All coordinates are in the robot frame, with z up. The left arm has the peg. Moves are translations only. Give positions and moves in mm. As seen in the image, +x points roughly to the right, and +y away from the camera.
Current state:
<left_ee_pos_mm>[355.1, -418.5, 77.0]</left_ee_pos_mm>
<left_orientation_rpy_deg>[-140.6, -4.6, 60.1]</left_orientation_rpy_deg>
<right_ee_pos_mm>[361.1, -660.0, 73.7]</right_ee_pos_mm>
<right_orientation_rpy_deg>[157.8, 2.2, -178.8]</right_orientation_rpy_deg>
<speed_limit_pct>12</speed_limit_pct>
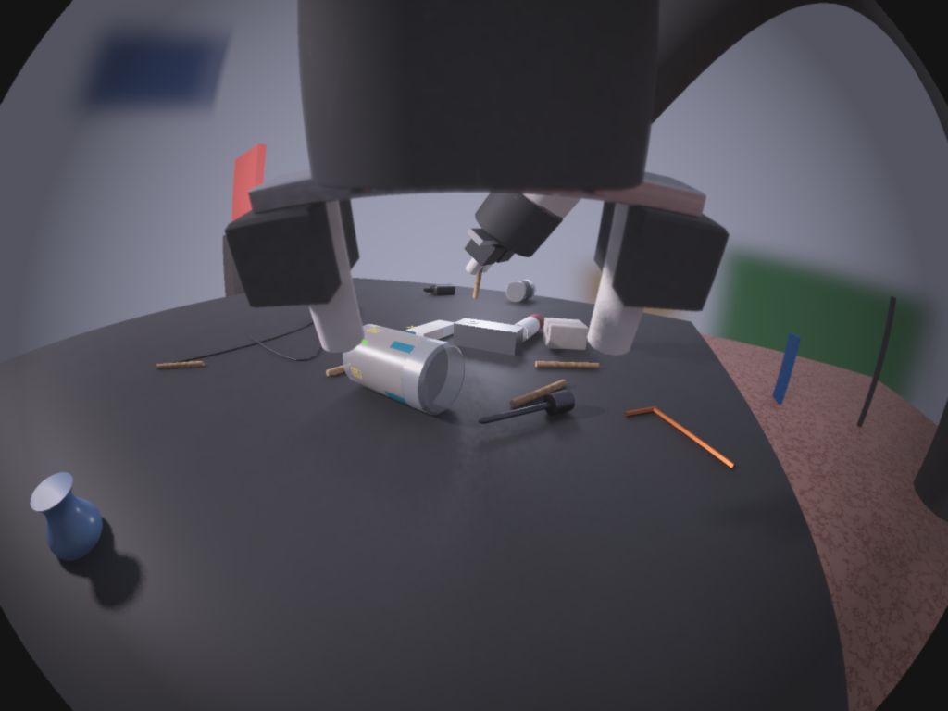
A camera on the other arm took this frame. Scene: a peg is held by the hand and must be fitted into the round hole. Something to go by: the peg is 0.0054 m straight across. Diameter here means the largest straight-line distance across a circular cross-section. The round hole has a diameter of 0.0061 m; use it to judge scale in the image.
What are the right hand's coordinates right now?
[361.1, -660.0, 73.7]
